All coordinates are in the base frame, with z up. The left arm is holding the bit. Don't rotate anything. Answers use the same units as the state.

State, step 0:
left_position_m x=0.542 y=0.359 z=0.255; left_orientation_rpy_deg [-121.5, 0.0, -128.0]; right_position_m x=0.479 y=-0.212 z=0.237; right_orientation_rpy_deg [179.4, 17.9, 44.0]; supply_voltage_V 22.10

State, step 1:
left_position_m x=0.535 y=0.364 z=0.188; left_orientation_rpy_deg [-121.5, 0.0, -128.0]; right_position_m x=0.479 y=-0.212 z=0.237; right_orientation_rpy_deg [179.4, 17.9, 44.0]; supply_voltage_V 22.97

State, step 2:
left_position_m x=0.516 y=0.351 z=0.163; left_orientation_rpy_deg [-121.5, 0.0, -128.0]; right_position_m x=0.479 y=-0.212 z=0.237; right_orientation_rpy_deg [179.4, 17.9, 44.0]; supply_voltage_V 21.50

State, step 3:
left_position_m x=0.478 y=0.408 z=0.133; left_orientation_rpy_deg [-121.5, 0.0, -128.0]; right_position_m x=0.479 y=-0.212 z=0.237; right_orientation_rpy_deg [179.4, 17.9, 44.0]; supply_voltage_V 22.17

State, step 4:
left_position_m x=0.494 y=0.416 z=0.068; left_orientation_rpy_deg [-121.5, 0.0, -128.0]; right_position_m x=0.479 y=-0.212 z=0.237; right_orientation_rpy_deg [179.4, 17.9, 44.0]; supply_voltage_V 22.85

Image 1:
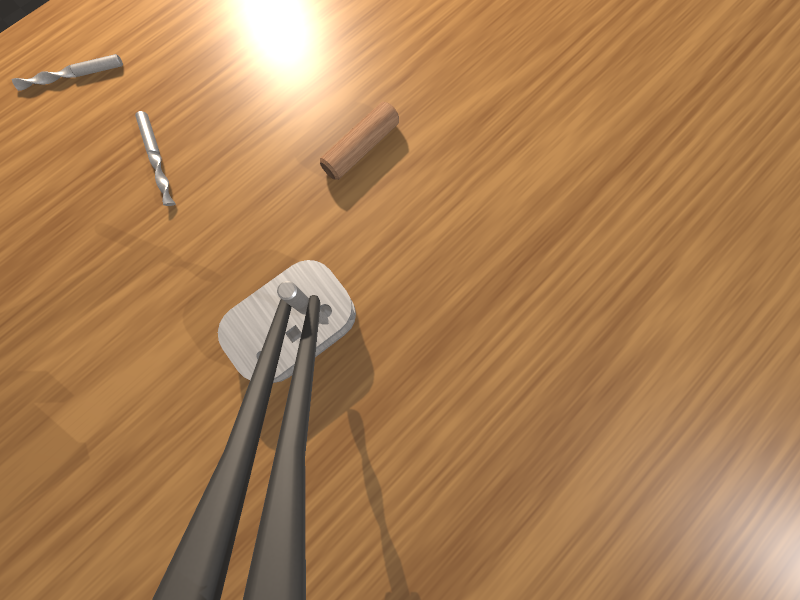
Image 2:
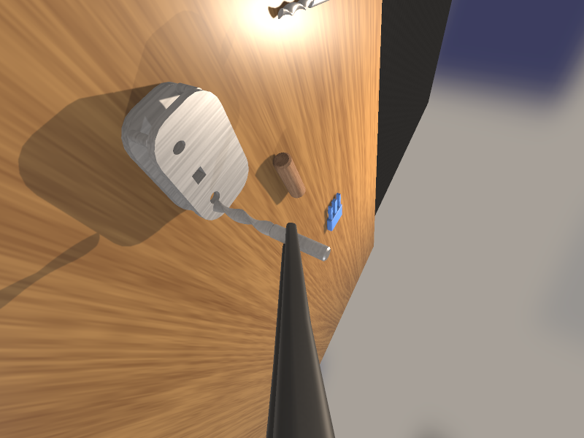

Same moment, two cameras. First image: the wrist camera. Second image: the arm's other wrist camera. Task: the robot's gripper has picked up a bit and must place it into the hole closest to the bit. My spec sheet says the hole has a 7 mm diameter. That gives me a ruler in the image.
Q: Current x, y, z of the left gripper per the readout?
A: x=0.494 y=0.416 z=0.068
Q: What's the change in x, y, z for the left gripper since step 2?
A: x=-0.022 y=0.065 z=-0.095
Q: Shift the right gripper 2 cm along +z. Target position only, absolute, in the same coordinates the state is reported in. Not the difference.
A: x=0.479 y=-0.212 z=0.257
